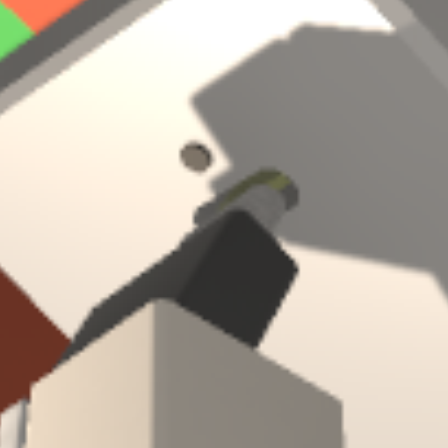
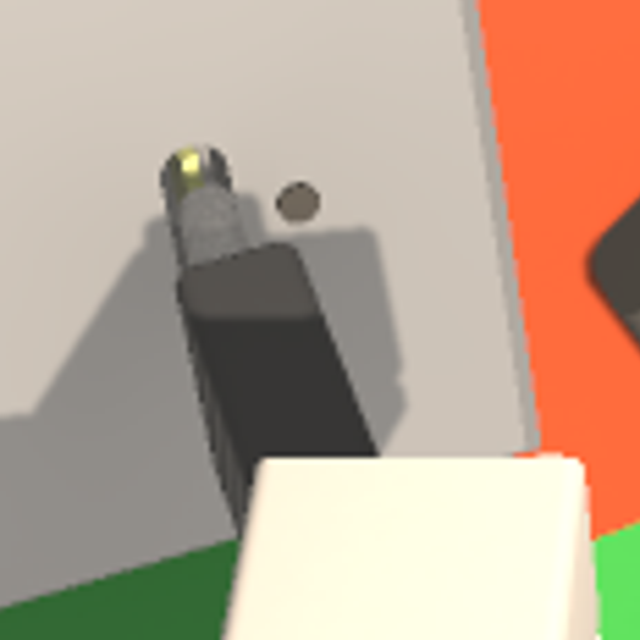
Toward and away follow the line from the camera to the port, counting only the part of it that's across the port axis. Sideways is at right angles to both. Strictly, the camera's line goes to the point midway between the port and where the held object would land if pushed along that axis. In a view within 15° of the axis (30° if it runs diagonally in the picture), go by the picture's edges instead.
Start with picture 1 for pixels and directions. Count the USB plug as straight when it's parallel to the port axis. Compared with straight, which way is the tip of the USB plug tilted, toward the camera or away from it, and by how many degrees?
Away from the camera, 10°
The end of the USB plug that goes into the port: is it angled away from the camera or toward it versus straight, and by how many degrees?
Away from the camera, 10°
